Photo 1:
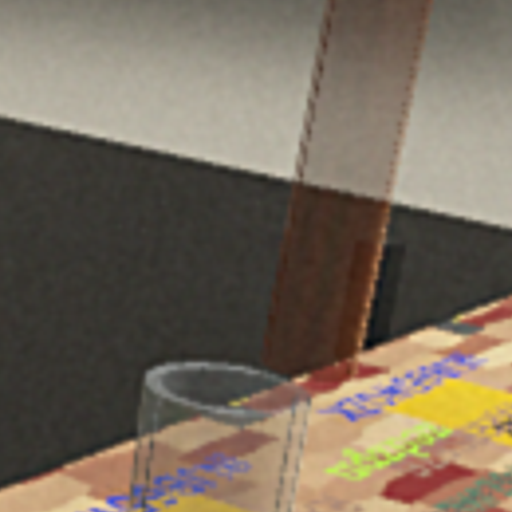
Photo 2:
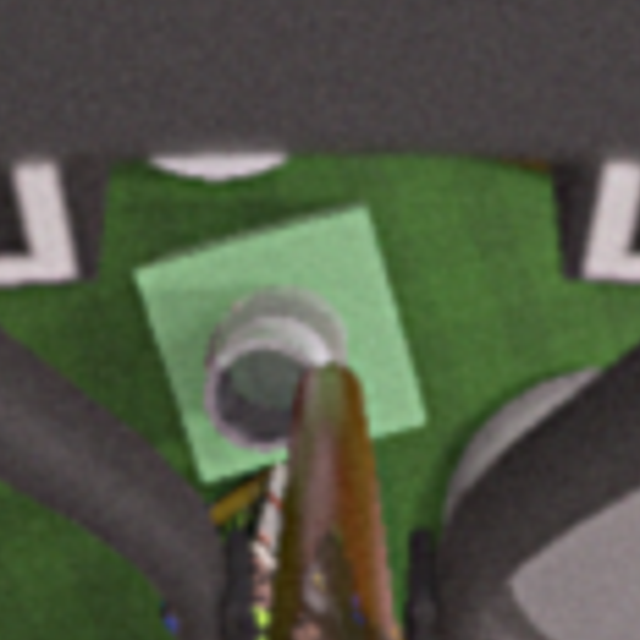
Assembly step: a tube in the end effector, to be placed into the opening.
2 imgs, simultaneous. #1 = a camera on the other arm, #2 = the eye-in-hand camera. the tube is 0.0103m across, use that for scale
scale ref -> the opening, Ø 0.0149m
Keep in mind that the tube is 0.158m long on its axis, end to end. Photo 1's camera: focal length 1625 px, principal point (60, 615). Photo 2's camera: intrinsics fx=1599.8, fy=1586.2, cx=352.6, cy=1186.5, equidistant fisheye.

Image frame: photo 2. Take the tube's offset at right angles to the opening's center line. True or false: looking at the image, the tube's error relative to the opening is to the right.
True
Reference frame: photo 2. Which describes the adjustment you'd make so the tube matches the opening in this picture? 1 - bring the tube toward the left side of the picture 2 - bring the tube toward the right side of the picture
1
